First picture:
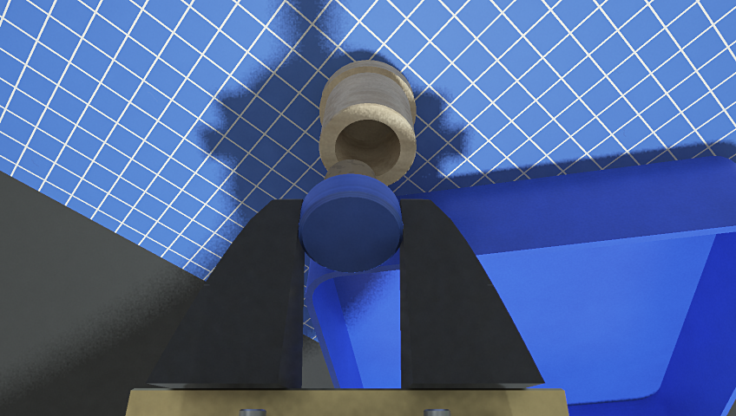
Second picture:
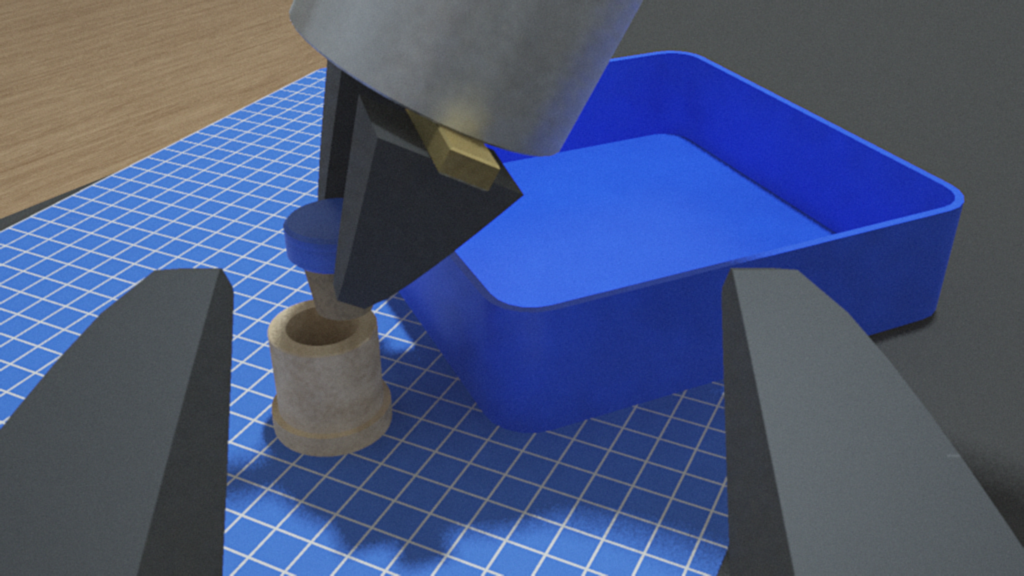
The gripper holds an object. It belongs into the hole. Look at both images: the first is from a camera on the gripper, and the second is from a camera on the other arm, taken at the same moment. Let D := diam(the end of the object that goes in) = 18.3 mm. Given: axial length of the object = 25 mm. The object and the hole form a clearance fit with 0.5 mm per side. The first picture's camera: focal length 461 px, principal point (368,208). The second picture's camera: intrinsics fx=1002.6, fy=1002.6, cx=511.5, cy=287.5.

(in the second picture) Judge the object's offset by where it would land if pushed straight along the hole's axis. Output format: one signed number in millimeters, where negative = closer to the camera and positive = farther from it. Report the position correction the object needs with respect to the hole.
4.5
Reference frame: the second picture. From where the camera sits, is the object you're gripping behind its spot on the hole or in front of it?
In front
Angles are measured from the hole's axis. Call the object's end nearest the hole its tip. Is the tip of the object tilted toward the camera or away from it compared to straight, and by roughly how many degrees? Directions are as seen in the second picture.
Toward the camera, 2°
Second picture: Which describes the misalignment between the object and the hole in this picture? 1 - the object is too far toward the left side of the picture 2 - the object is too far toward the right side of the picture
2
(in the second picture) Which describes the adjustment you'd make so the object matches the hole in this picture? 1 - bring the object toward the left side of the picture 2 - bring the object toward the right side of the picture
1
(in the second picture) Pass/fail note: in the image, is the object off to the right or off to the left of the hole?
Off to the right
